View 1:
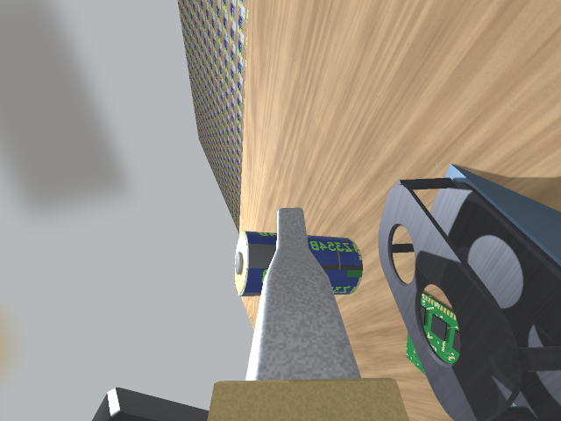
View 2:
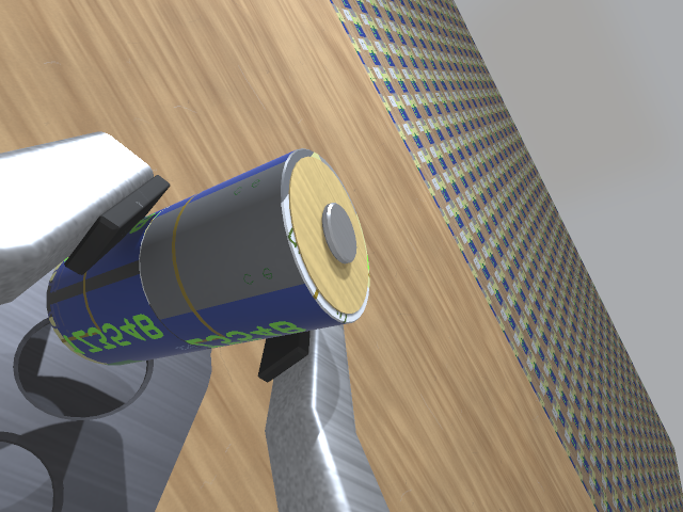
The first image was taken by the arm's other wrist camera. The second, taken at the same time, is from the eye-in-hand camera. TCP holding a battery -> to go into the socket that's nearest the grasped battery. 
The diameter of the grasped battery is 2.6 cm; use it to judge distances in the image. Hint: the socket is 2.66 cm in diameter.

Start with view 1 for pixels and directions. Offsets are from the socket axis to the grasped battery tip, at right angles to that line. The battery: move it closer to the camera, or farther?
Closer
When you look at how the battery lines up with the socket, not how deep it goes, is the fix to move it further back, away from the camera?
No
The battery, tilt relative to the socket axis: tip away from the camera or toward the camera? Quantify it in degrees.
away, 21 deg
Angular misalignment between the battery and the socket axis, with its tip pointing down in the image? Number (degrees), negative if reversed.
4
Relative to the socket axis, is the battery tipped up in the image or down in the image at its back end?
up
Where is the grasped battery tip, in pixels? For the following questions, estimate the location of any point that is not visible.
(346, 265)
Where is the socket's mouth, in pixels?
(399, 254)
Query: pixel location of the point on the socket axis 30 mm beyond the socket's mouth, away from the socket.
(335, 257)
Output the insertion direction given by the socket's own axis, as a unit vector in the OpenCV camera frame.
[1.00, -0.04, -0.01]
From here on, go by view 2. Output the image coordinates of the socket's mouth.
(93, 359)
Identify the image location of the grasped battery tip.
(122, 299)
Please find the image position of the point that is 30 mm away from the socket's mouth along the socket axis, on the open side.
(158, 292)
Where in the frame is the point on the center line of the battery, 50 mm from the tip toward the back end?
(336, 234)
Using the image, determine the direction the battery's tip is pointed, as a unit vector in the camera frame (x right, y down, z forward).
[-0.89, 0.24, 0.39]
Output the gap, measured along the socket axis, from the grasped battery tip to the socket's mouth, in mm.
24.8 mm
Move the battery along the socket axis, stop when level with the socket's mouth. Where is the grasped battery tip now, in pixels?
(71, 356)
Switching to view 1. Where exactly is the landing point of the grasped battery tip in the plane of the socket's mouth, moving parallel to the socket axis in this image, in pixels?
(399, 263)
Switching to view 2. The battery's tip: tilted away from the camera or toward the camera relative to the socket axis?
away
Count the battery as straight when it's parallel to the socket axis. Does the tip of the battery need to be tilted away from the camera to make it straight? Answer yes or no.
no
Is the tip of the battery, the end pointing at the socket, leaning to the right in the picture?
No
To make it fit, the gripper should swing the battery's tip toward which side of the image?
Right
